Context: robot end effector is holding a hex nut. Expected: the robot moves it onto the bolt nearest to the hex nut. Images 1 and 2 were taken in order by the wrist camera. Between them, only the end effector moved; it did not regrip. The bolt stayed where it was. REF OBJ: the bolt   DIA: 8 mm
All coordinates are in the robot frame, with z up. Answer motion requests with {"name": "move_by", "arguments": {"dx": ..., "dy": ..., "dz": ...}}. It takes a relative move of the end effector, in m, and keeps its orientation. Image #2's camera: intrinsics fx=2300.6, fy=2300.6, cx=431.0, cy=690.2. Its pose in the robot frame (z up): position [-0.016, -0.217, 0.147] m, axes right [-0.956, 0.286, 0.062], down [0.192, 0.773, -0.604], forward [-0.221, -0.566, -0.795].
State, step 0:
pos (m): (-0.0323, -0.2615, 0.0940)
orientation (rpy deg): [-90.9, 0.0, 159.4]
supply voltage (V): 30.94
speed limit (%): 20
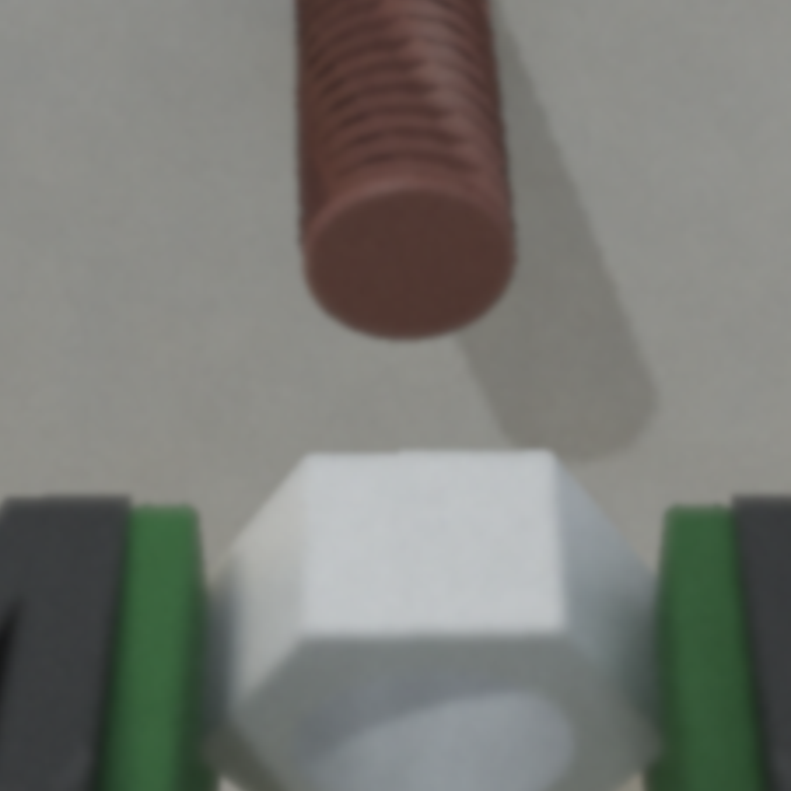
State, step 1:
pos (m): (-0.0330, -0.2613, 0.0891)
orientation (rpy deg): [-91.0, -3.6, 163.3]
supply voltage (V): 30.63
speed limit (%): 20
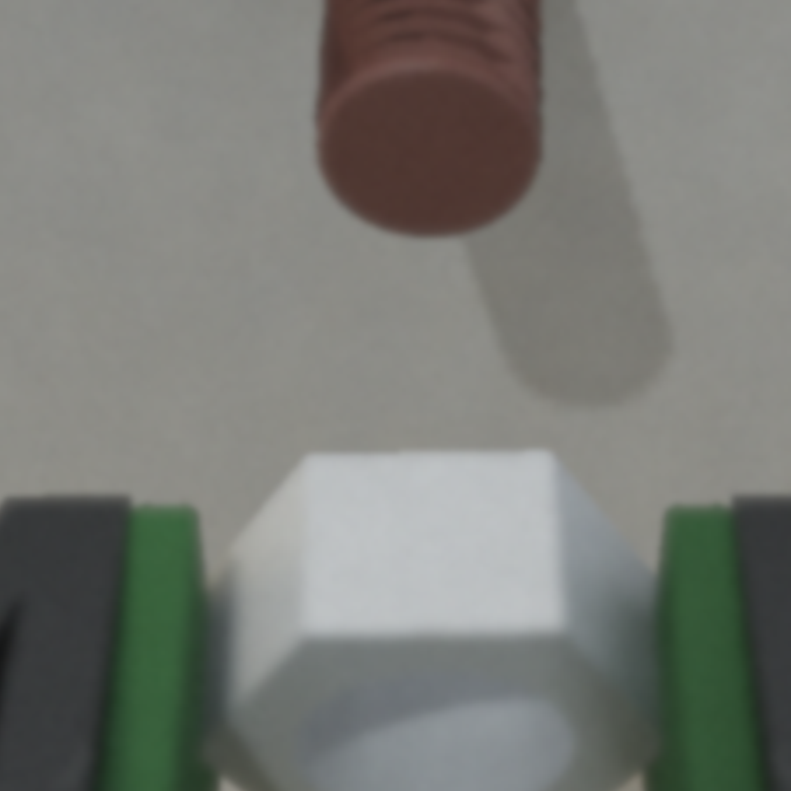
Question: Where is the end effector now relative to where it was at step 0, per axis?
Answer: (-0.0007, 0.0002, -0.0049)
